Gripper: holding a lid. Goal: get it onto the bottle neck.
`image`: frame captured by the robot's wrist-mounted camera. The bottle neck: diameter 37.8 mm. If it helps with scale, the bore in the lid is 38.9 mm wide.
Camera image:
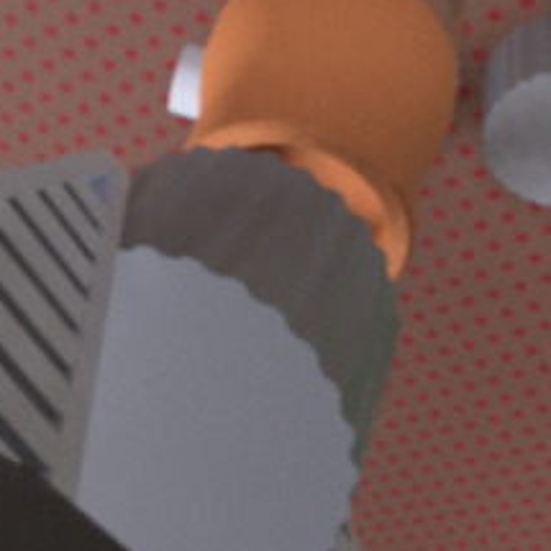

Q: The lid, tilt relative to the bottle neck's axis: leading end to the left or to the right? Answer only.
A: right
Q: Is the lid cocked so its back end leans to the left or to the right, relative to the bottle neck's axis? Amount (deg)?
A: left, 8 degrees
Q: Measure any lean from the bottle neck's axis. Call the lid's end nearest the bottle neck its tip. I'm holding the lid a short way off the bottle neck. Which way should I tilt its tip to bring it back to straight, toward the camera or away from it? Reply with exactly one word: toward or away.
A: toward
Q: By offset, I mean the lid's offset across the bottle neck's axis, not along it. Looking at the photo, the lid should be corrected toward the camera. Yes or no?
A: No
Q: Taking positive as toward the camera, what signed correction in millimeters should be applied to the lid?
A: -5 mm
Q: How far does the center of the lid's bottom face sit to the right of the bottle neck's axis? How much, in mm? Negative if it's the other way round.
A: -4
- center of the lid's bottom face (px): (236, 297)
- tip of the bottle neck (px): (287, 226)
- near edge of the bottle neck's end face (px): (315, 135)
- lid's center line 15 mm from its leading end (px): (195, 363)
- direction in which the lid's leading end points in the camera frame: [0.30, -0.29, 0.91]
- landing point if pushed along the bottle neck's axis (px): (268, 196)
